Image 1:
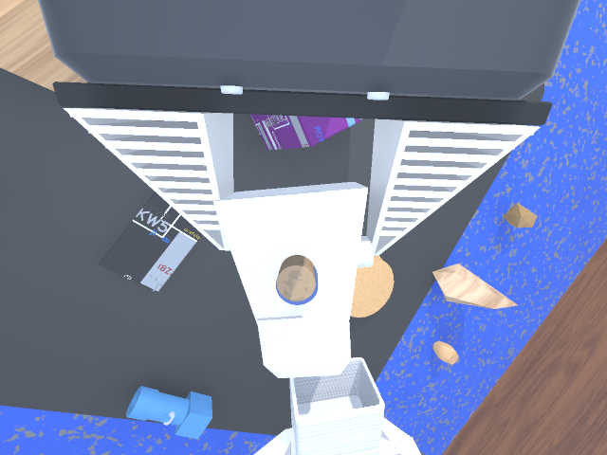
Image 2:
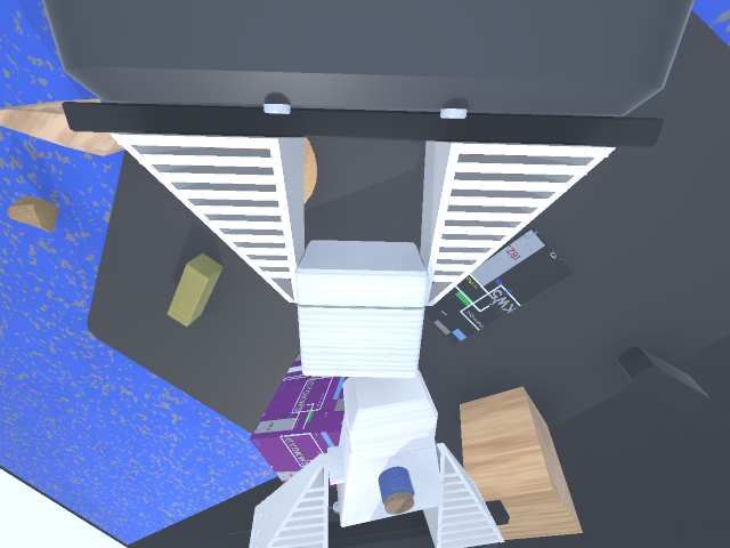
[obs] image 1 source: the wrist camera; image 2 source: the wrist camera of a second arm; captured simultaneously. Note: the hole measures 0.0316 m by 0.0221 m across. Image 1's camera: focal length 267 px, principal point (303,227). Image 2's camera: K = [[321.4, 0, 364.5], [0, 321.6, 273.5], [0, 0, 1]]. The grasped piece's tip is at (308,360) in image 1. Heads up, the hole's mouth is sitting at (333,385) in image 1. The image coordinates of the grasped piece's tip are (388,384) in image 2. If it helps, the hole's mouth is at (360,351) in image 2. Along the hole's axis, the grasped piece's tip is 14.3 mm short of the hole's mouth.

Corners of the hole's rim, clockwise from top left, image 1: (291,368), (360,358), (381,404), (299,418)
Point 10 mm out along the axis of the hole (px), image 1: (334,366)
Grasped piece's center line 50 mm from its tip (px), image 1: (296,236)
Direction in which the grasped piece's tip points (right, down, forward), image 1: [0.09, 0.97, 0.23]
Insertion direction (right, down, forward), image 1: [0.02, 0.94, 0.33]
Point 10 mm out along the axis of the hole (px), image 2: (359,375)
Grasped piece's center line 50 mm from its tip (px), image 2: (387,464)
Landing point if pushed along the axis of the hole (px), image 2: (390,350)
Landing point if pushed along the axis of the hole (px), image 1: (309,388)
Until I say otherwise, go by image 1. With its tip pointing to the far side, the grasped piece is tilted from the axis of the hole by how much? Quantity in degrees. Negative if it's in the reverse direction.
-6
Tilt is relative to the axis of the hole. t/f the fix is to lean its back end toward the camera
true
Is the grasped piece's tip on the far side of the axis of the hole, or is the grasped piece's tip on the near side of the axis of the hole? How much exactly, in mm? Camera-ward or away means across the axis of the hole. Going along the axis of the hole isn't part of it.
Near side, 1.8 mm
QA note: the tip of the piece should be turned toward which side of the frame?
Left
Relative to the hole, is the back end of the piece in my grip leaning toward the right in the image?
No
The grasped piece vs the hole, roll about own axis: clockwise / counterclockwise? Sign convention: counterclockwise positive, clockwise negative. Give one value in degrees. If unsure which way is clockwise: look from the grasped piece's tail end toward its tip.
-10
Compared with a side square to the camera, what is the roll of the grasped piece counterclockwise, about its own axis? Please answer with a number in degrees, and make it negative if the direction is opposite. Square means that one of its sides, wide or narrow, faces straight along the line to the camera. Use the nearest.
-4
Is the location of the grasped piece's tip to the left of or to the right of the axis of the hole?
Left
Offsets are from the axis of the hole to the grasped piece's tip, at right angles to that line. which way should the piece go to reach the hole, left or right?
right
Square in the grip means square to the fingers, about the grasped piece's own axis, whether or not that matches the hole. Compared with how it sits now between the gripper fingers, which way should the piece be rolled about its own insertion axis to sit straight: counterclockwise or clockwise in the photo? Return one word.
counterclockwise
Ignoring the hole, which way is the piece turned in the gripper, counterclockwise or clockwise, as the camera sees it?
It's turned clockwise in the gripper.
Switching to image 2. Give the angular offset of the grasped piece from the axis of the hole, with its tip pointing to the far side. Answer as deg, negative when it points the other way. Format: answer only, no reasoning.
-7
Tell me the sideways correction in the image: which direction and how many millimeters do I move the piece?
Left, 9.9 mm
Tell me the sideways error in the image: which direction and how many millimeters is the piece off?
Right, 9.9 mm
